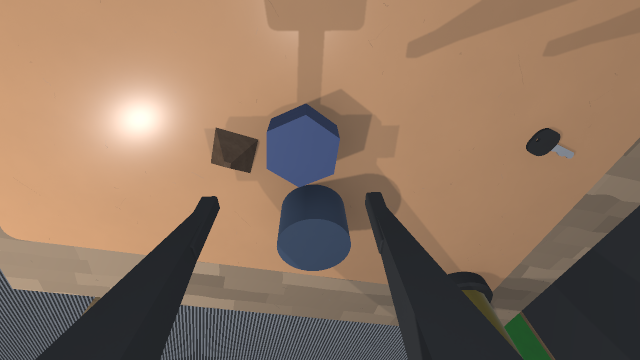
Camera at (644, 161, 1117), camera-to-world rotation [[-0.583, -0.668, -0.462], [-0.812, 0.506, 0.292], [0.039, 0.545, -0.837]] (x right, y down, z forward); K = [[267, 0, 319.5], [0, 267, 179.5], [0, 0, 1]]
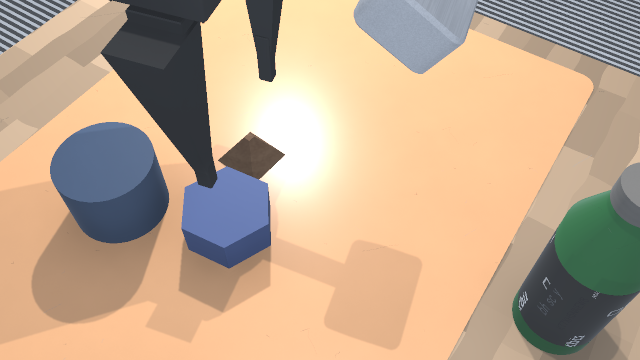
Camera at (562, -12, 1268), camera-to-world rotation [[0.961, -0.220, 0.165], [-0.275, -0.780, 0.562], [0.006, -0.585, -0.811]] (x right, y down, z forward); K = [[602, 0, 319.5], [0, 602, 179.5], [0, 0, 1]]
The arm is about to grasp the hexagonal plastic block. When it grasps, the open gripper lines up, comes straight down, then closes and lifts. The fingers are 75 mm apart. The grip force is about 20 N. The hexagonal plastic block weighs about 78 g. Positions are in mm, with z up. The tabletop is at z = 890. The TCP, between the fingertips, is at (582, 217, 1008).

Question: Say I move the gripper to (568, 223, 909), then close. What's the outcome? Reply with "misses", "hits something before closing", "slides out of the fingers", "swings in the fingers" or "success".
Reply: success
